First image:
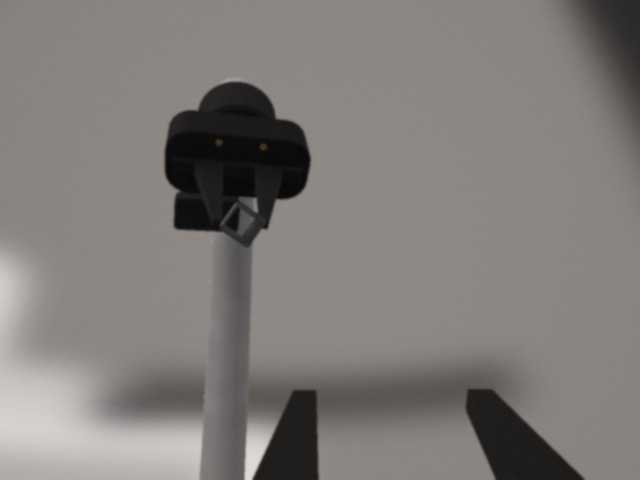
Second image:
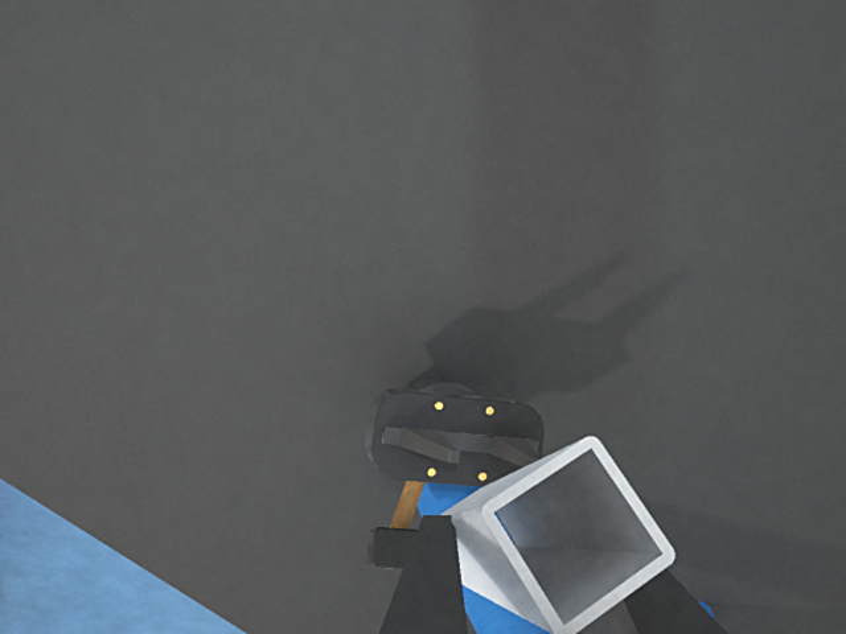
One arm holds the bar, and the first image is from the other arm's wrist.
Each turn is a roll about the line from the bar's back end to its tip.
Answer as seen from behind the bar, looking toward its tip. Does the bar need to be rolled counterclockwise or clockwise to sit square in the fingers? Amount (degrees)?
clockwise, 32 degrees
